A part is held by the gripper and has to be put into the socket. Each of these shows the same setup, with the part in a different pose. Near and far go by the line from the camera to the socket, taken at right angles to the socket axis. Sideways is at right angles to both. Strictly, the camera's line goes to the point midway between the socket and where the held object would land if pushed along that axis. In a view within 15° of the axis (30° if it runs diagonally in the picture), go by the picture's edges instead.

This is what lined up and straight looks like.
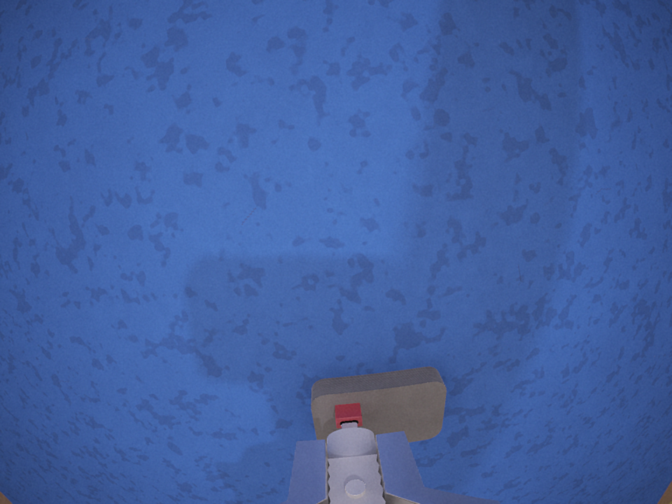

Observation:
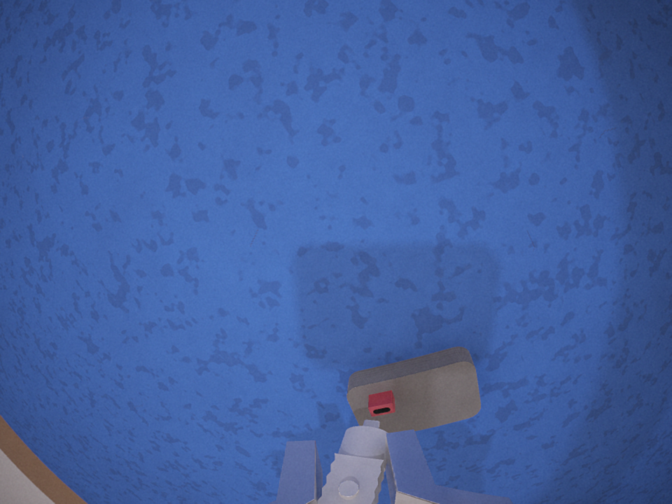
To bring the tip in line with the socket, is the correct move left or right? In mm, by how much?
3.4 mm right
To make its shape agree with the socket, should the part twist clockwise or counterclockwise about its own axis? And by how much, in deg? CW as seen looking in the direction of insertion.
14° counterclockwise
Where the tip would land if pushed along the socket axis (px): x=372, y=405
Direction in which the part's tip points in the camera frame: [0.27, -0.36, 0.89]

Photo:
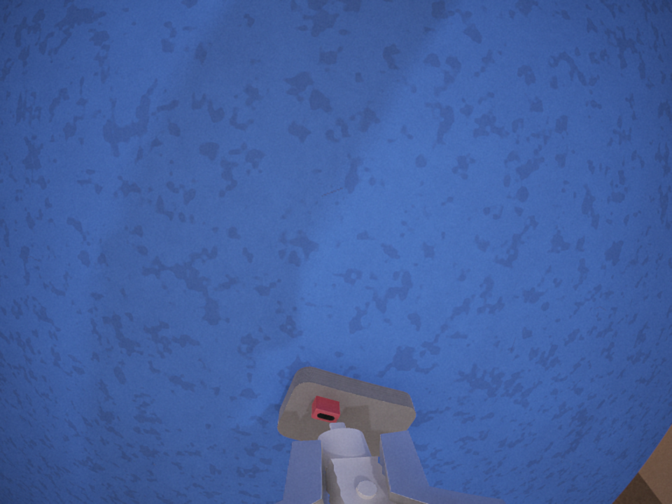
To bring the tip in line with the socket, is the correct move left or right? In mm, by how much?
3.9 mm left
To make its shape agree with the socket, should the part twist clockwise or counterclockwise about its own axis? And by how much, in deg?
10° clockwise
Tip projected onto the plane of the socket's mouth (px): x=336, y=415
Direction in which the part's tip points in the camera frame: [-0.20, -0.33, 0.92]

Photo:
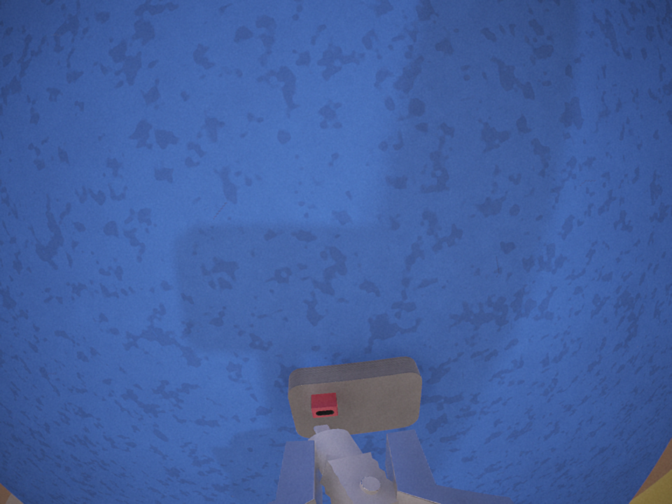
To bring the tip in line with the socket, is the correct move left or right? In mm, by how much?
1.8 mm right
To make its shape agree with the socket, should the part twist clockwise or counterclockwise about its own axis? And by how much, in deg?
20° counterclockwise
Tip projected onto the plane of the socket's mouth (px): x=320, y=414
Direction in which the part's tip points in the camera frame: [-0.41, -0.30, 0.86]

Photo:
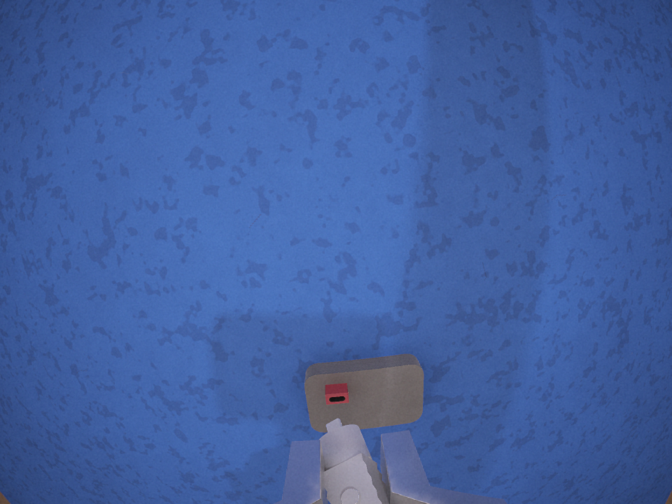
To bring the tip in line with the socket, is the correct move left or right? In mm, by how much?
2.0 mm right
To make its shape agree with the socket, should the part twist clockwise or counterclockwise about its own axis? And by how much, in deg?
28° clockwise
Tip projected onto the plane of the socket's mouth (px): x=331, y=389
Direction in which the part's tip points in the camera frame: [-0.26, -0.41, 0.88]

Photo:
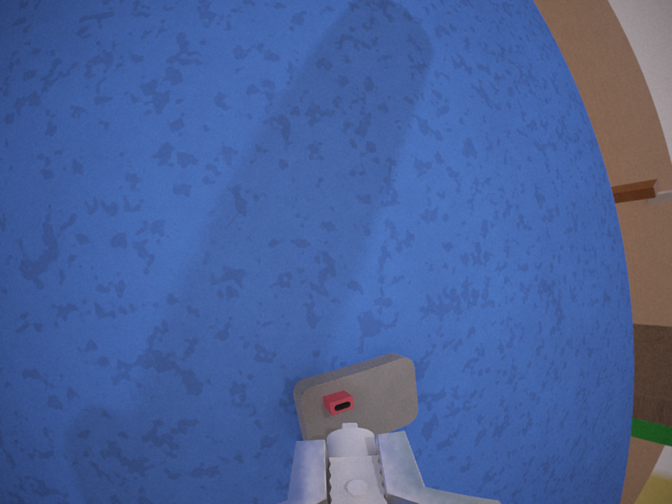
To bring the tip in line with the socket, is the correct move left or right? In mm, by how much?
3.4 mm right
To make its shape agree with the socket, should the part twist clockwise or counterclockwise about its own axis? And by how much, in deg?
4° counterclockwise
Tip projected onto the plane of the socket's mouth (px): x=341, y=417
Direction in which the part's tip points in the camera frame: [-0.03, -0.29, 0.96]

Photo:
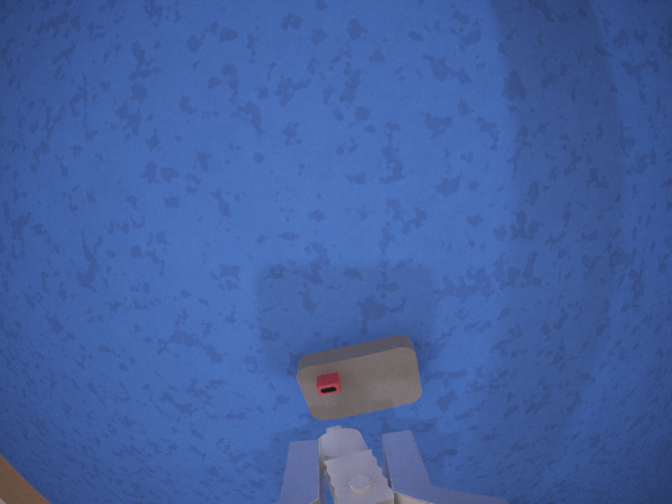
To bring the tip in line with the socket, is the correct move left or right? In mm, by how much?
2.1 mm left
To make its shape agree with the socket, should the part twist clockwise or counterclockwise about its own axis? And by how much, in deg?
9° counterclockwise
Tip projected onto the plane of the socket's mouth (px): x=333, y=389
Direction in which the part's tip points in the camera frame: [-0.25, -0.20, 0.95]

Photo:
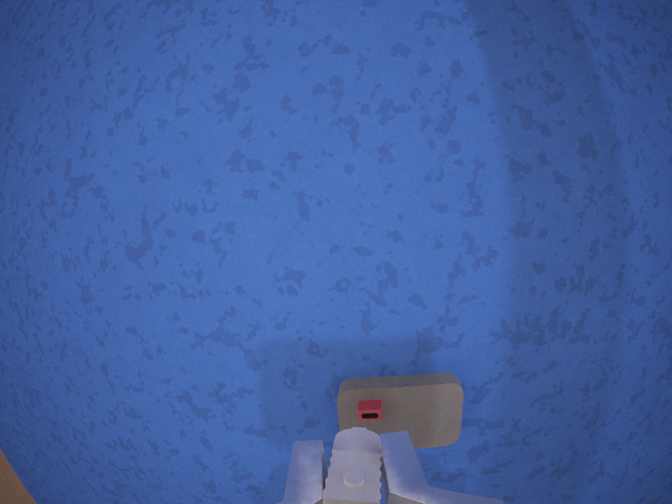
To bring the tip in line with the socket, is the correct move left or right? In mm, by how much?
3.6 mm right
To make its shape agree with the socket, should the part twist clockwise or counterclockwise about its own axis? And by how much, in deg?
7° counterclockwise
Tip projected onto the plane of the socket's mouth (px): x=360, y=413
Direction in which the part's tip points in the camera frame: [0.12, -0.12, 0.98]
